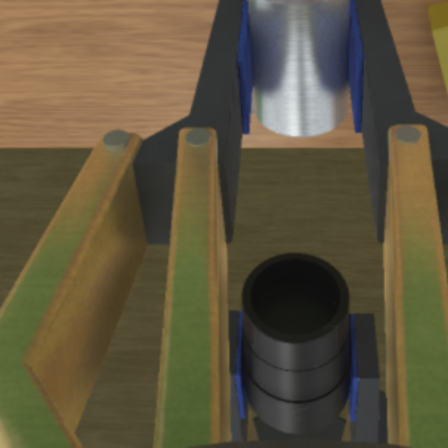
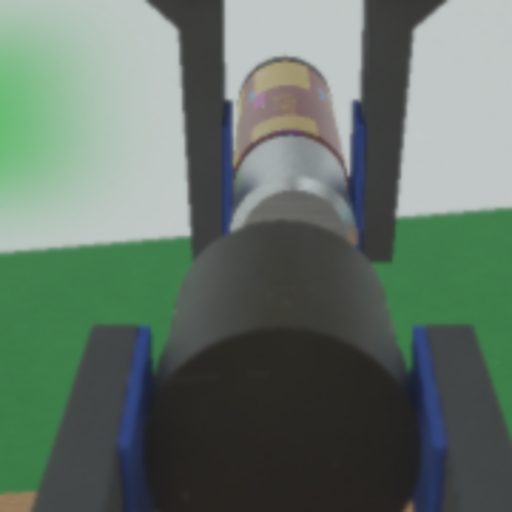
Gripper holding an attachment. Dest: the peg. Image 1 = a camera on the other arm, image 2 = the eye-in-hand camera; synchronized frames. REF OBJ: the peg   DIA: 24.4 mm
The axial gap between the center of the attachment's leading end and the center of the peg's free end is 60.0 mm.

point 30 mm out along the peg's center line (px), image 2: [296, 292]
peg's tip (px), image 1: [301, 114]
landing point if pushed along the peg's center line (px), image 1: [289, 127]
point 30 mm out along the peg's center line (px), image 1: [303, 202]
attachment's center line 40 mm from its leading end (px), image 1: [297, 377]
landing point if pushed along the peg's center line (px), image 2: [277, 212]
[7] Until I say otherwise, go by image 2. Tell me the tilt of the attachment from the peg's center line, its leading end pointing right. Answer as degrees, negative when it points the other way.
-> 1
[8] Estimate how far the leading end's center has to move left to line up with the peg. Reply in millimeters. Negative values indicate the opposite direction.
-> -2.7
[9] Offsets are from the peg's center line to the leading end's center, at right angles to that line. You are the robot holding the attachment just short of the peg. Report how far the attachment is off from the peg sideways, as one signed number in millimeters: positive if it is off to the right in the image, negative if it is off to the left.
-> -2.7 mm
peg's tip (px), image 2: [293, 241]
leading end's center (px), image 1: [295, 294]
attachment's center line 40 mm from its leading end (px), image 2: [281, 448]
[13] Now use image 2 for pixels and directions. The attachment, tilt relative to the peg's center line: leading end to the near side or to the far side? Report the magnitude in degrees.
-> near side, 3°
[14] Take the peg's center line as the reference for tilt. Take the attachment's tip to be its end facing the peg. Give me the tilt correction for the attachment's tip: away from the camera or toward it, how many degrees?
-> Away from the camera, 3°
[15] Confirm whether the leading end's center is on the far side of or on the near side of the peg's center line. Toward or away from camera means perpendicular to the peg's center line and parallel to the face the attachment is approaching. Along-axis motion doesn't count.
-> near side
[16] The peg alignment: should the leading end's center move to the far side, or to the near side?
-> far side
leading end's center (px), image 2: [281, 320]
